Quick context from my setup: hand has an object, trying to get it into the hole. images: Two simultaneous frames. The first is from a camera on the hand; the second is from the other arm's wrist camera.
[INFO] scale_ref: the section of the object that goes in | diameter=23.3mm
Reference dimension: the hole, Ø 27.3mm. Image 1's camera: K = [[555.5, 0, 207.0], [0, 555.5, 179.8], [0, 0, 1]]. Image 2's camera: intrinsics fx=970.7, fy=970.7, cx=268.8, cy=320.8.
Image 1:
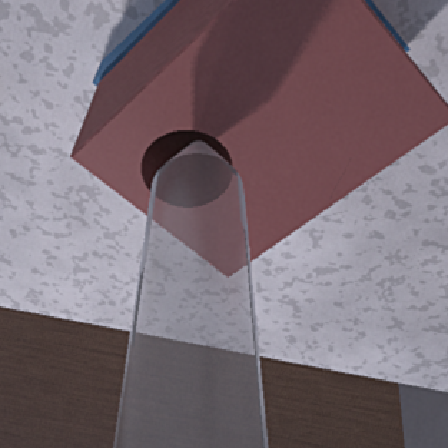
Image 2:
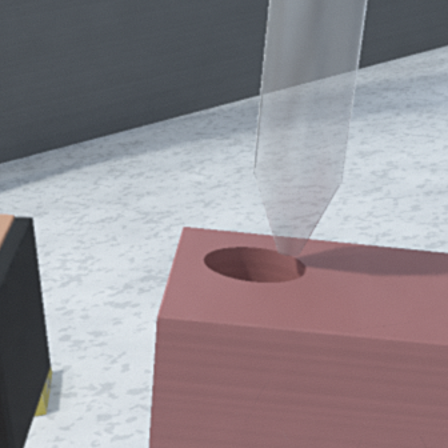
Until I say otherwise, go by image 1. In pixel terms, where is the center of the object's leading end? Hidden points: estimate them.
[198, 149]

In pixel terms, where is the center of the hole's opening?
[187, 170]

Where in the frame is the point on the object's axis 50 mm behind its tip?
[195, 273]

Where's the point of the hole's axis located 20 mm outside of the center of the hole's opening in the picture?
[184, 211]

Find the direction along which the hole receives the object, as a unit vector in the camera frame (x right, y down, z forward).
[0.00, -0.56, 0.83]

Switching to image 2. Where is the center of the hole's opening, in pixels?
[255, 264]

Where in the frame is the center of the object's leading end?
[288, 252]

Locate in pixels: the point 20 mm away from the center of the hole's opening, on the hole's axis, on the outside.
[262, 190]

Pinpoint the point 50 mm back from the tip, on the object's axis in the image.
[311, 60]

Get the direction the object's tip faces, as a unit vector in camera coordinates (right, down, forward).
[-0.10, 0.92, 0.39]

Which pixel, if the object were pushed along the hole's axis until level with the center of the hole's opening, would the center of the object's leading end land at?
[287, 262]

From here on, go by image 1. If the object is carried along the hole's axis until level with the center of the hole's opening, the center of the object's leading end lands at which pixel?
[198, 144]

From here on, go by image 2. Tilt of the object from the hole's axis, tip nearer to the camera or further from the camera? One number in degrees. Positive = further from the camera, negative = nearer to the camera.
0

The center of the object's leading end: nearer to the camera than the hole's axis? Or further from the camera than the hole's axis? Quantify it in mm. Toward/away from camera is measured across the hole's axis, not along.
further, 4.1 mm

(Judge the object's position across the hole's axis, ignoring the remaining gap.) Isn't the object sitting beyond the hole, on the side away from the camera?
Yes

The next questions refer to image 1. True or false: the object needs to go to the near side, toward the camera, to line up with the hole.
False

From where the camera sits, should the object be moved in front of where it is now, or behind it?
behind
